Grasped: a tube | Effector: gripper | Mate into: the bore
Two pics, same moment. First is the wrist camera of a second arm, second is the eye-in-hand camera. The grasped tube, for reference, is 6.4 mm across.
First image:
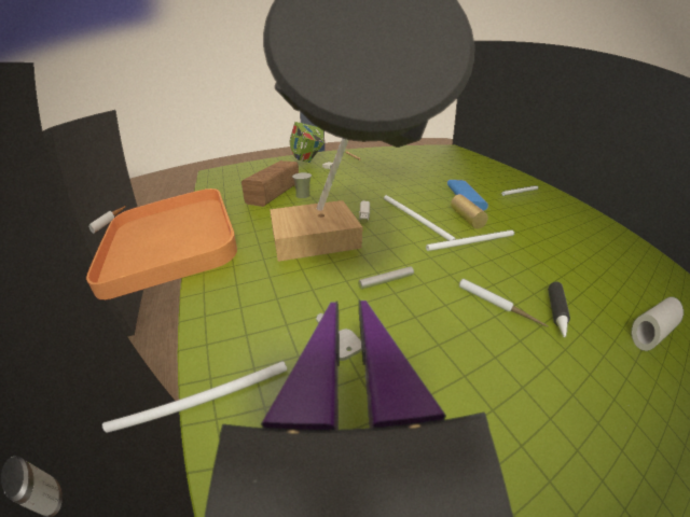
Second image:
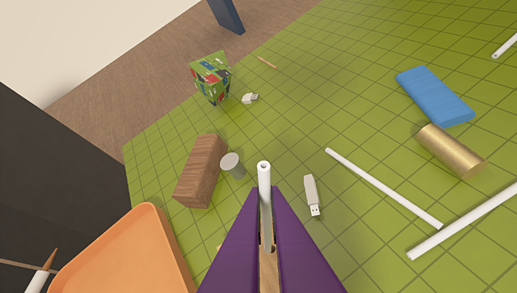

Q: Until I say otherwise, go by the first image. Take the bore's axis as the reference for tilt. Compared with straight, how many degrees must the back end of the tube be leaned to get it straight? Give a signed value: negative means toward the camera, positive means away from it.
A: +4°
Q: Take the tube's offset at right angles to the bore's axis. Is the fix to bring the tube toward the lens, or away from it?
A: Away from the lens, 3 mm.
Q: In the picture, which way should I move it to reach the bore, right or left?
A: right
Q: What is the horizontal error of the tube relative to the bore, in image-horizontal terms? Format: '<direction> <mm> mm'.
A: left 1 mm
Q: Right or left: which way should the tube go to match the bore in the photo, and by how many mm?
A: Right, 1 mm
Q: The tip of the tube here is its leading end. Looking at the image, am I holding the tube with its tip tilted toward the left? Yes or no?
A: Yes
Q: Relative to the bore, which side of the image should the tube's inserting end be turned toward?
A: Right
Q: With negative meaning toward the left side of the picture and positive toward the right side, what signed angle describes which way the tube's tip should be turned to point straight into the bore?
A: +19°
